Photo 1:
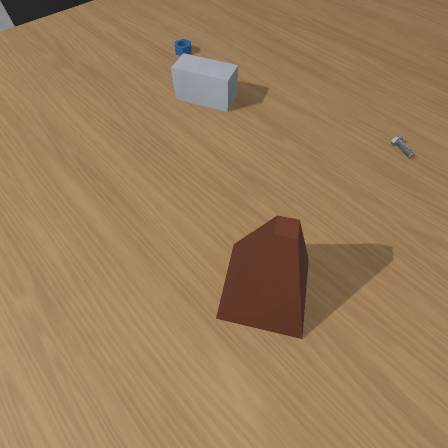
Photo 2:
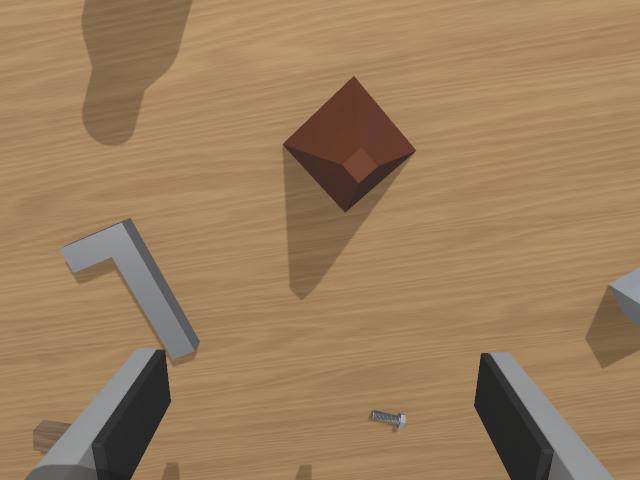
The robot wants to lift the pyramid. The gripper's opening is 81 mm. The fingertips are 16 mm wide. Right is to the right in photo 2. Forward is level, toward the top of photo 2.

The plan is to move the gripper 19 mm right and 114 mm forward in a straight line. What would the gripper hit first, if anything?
Nothing
